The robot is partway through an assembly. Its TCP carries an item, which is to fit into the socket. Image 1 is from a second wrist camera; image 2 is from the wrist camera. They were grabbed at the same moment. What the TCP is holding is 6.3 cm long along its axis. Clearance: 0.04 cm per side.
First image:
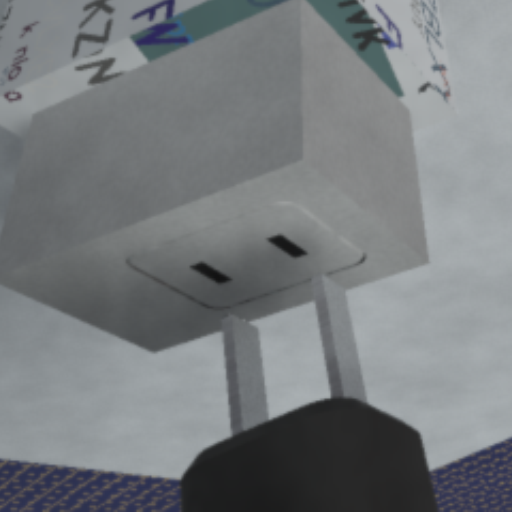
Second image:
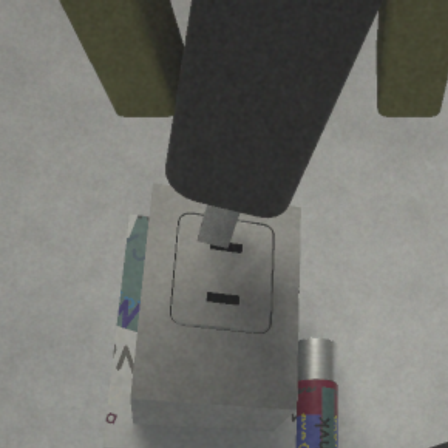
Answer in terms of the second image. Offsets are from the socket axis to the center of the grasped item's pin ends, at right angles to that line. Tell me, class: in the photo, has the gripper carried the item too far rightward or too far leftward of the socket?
It has carried it too far leftward.
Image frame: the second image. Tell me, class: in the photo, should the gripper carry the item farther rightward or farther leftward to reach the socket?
It should carry it farther rightward.
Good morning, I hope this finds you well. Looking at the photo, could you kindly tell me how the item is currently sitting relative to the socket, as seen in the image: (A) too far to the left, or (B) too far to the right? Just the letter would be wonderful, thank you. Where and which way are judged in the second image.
A
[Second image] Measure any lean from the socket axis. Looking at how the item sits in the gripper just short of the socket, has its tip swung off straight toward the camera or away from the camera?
Its tip has swung 8.0° toward the camera.
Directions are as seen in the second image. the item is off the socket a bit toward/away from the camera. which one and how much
away, 7.3 mm
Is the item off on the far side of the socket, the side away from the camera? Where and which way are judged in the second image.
Yes
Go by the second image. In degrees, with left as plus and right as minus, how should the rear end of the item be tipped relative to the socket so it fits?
+2.5°
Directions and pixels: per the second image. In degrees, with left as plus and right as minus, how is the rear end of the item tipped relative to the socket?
-2.5°
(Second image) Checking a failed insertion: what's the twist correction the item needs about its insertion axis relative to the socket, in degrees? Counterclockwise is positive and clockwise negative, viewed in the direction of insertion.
3.3°
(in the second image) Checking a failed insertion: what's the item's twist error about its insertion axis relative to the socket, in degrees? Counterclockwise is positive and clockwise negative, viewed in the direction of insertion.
-3.3°
